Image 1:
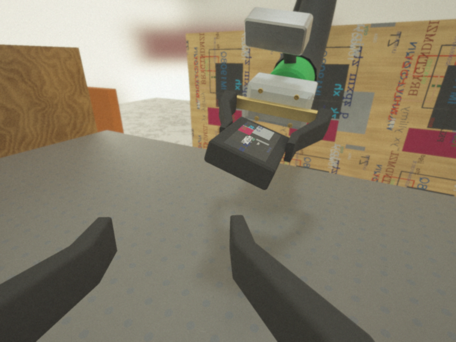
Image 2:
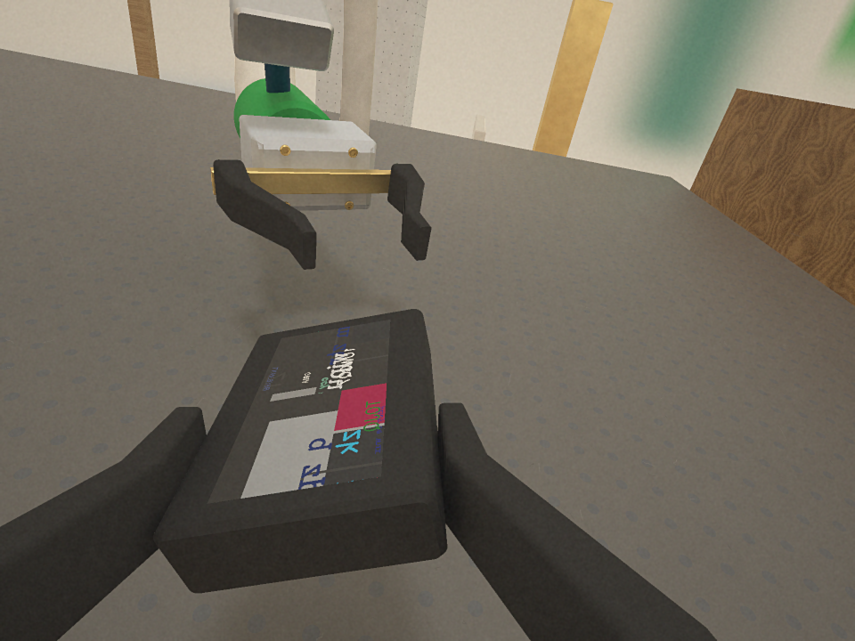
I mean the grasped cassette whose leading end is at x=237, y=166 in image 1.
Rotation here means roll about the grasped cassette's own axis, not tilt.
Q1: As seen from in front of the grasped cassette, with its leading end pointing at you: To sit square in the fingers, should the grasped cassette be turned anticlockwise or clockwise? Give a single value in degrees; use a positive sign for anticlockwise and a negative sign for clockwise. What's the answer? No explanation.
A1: +11.5
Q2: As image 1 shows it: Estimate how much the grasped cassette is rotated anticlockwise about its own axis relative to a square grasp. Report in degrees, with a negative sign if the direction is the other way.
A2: -11.5
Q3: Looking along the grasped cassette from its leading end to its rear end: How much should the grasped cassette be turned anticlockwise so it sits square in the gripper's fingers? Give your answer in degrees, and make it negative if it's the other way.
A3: +11.5
